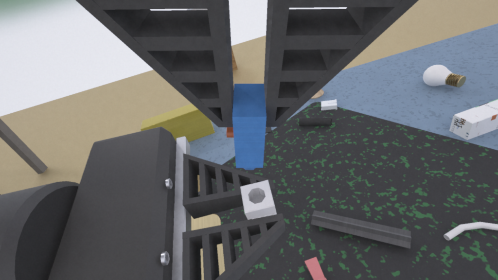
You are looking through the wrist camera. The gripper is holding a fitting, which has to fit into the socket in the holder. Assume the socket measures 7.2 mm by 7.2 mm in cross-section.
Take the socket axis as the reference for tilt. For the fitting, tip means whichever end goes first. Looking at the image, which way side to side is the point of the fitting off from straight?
Left
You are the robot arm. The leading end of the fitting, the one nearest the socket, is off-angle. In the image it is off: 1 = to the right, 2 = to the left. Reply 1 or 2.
2
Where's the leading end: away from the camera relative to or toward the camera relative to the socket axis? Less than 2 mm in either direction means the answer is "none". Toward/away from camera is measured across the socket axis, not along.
none
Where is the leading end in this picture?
(249, 162)
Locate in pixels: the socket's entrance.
(256, 195)
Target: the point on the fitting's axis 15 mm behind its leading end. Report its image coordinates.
(249, 132)
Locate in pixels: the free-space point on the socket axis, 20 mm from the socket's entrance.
(248, 170)
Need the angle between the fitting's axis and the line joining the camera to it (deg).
37
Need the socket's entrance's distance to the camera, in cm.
10.7 cm
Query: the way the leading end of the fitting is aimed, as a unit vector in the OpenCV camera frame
[0.01, 0.66, 0.75]
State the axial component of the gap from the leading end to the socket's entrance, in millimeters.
24
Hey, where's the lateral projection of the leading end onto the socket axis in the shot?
(245, 163)
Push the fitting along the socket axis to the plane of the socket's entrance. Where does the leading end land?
(259, 194)
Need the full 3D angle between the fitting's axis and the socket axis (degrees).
10
